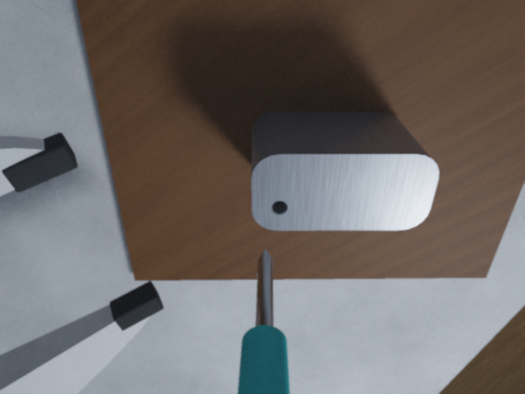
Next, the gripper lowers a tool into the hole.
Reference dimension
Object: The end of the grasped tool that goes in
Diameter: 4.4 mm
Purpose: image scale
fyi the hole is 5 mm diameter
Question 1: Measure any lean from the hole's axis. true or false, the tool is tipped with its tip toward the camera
false

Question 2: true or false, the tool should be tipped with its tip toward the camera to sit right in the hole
true

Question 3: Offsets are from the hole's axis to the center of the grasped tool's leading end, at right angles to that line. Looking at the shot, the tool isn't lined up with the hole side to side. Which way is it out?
Left

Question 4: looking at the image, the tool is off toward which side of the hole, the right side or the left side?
the left side

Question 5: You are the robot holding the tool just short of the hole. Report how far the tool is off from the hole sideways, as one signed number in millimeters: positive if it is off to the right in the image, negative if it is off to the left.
-5 mm

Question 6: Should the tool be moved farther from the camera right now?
No

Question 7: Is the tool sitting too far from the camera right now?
Yes
